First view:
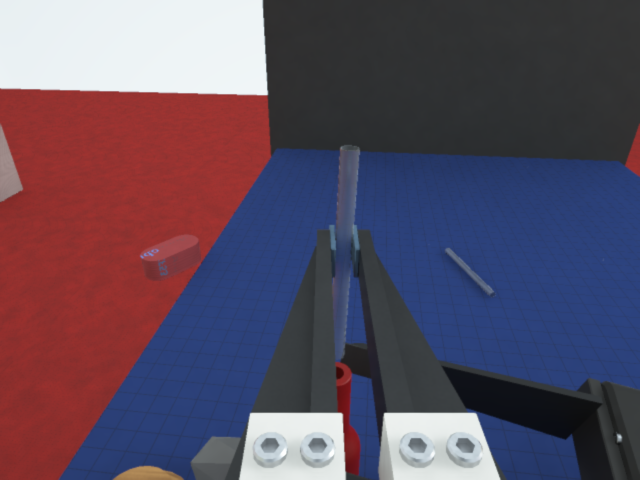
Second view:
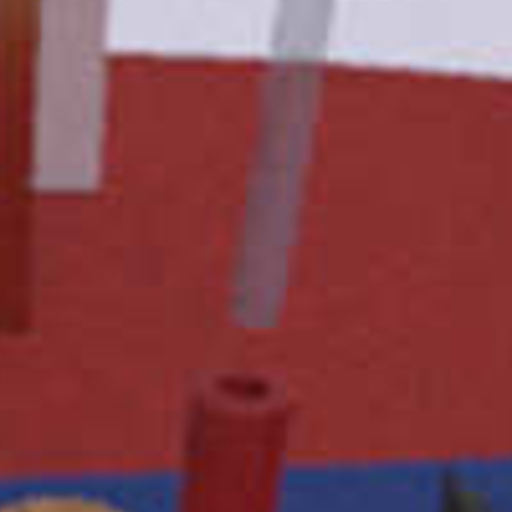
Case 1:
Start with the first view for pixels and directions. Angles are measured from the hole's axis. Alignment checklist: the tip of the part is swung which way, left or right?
left

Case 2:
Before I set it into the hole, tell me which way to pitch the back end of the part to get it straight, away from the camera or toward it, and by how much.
Toward the camera by 2°

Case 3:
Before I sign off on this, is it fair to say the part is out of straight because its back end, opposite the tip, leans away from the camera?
Yes
